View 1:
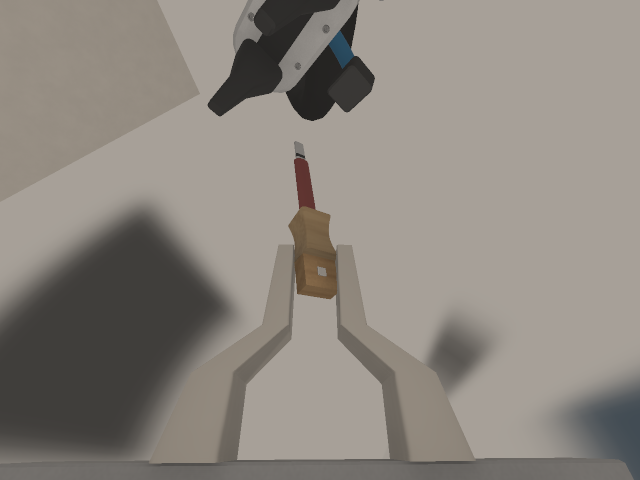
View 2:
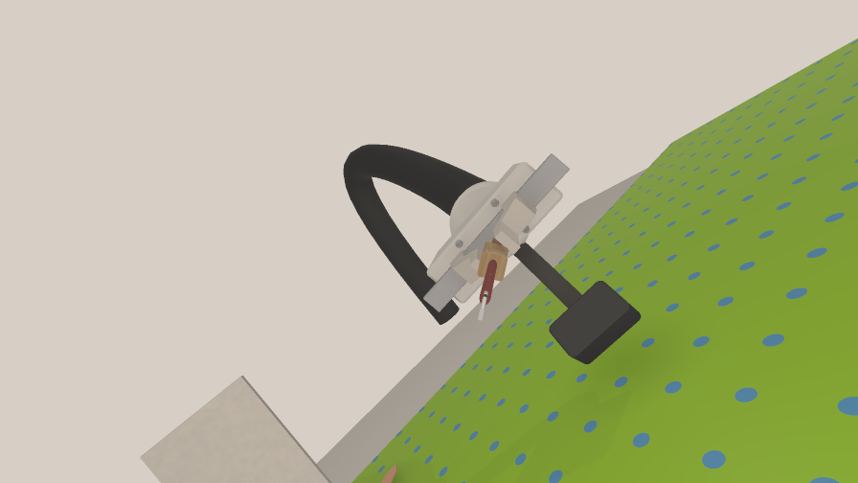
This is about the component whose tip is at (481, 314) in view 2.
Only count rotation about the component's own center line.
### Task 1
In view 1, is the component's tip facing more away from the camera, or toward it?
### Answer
Away

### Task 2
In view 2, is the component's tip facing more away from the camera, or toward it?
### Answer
Toward

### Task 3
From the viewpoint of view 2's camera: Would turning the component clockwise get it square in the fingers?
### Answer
Yes

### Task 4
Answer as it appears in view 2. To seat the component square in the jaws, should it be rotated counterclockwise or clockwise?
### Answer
Clockwise

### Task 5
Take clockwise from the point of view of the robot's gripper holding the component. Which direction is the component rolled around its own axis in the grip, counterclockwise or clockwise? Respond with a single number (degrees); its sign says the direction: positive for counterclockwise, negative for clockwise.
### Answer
-30

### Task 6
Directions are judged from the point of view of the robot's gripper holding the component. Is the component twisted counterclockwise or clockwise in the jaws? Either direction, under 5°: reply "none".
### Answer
Clockwise
